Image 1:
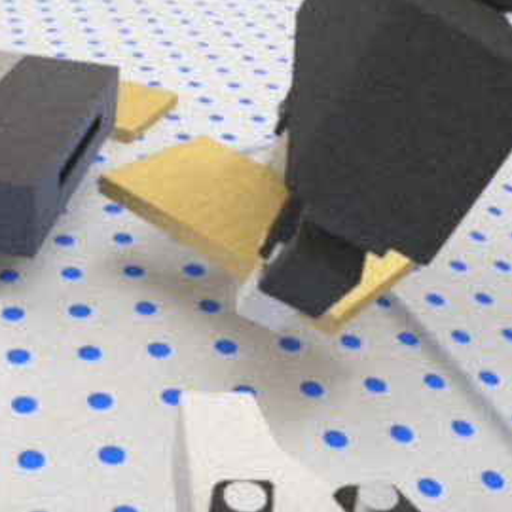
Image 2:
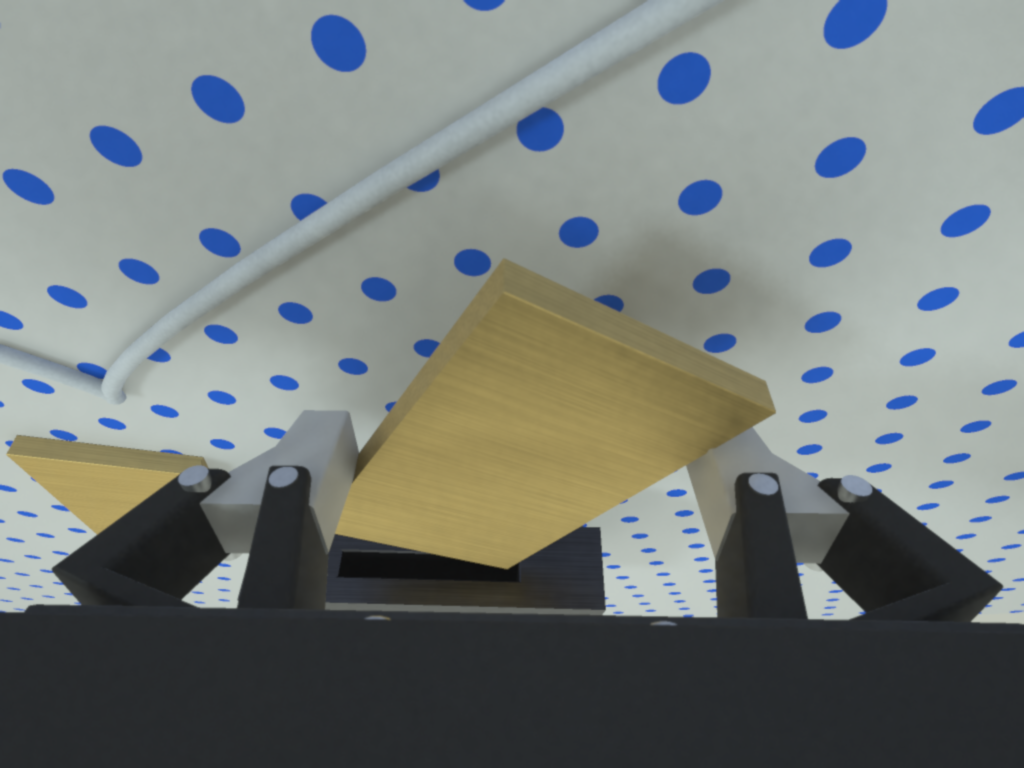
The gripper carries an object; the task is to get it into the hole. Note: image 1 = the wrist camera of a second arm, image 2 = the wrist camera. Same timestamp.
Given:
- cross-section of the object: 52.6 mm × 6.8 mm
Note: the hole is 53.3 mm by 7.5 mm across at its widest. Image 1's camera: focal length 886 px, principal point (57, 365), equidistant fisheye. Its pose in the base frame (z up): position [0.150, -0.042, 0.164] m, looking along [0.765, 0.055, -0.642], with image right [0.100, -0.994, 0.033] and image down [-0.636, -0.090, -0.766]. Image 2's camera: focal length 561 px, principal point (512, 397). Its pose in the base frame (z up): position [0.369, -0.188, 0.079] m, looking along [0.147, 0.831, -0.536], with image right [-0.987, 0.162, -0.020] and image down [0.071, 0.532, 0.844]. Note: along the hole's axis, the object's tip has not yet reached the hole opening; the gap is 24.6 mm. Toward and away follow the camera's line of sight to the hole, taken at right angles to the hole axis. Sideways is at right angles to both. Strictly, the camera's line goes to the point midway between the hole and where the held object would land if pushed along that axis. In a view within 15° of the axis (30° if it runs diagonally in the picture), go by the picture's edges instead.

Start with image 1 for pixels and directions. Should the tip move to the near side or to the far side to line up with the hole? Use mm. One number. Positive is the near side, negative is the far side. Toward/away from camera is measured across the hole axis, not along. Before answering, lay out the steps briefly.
Image 1: tip at (152, 160), hole at (81, 148)
Image 2: tip at (419, 538), hole at (429, 565)
Let g be the gap along the axis, d the offset away from image 1's camera, and s the offset downward in image 1
s ≈ 0.0 mm
In image 1 it looks 24.0 mm out along the axis: 0.98 g + 0.22 d = 24.0
In image 2 it looks 7.4 mm out along the axis: 0.29 g + 0.74 d + 0.61 s = 7.4
Solving: g = 24.4 mm, d = 0.4 mm
Answer: +0.4
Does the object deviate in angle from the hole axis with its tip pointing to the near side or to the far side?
Far side
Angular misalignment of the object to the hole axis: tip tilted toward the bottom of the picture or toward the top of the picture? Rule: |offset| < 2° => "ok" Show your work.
Tip at (152, 160)
50 mm back along its center line: (273, 229)
If it were straight, that would be at (300, 189)
The difference has a component of 43.2 px toward the bottom of the picture
At about 3.13 px/mm, that's 43.2 / 3.13 = 13.8 mm
Its back end leans asin(13.8 / 50) = 16° that way, so its tip points toward the top of the picture
Answer: Up
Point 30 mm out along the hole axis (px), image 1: (168, 163)
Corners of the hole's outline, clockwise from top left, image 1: (101, 109), (100, 128), (58, 193), (59, 172)
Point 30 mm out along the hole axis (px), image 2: (418, 532)
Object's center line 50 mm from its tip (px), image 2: (520, 454)
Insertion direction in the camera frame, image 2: [-0.03, 0.54, 0.84]
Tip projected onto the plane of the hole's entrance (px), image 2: (428, 565)
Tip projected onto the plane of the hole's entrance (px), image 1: (81, 148)
